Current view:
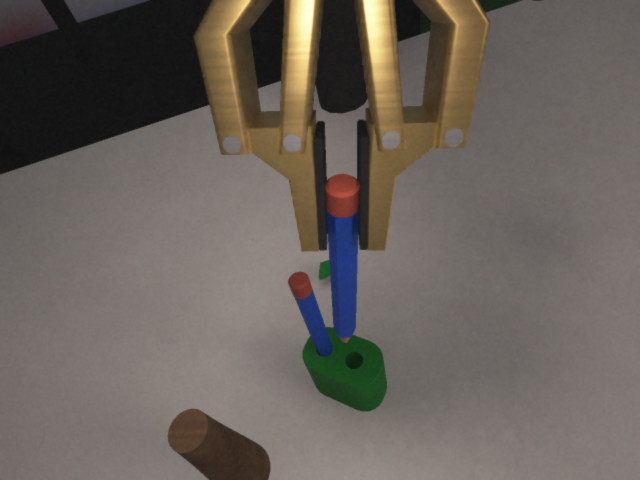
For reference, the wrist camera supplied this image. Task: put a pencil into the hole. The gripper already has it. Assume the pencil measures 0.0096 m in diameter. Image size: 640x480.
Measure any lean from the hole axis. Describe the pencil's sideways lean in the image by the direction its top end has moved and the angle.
Right, 7°
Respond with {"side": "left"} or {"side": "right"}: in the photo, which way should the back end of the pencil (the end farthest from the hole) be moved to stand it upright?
{"side": "left"}
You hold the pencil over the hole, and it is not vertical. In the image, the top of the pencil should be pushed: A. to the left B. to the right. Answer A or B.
A
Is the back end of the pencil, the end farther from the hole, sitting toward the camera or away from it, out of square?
Toward the camera
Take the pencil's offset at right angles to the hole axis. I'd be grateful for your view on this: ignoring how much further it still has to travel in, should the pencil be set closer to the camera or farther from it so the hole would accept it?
farther
